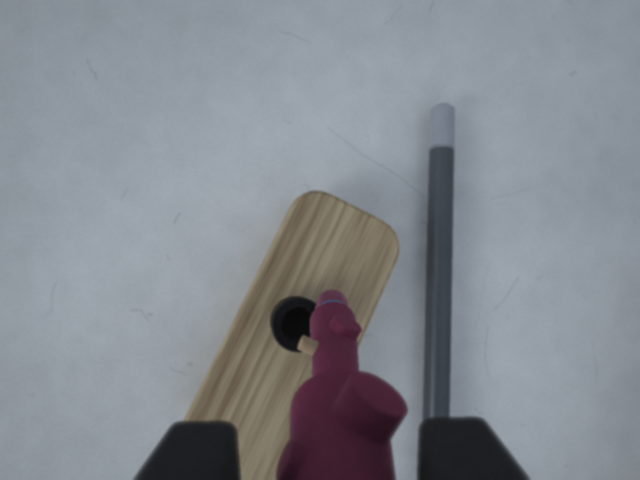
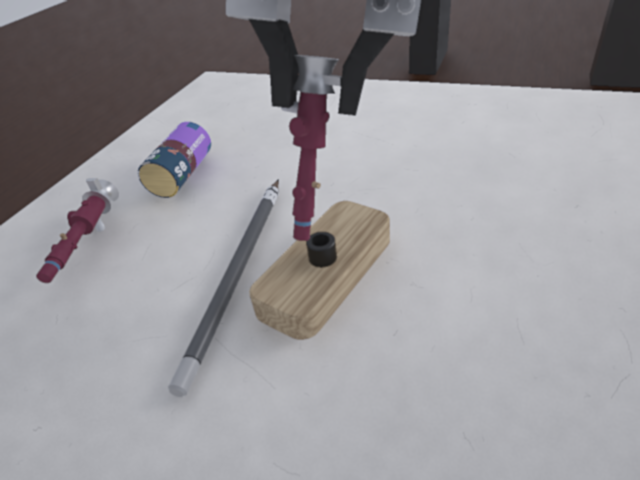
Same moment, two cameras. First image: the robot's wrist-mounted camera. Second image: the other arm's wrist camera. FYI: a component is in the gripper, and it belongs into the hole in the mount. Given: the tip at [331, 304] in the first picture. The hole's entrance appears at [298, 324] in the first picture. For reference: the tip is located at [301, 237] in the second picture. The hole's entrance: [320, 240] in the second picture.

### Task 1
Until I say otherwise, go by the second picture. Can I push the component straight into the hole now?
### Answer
No. Tilt the component's back end 13.0° to the left and 16.5° nearer to the camera, pivoting on its tip. Move the component 8 mm to the right and 3 mm further from the camera. Then slide it straight in.
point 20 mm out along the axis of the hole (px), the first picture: [309, 334]
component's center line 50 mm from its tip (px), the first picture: [342, 474]
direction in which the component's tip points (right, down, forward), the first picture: [0.01, -0.22, 0.97]
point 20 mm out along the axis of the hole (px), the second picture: [315, 203]
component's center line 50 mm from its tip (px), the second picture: [311, 117]
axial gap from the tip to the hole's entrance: 6 mm
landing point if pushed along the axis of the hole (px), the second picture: [302, 247]
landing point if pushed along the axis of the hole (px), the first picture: [327, 303]
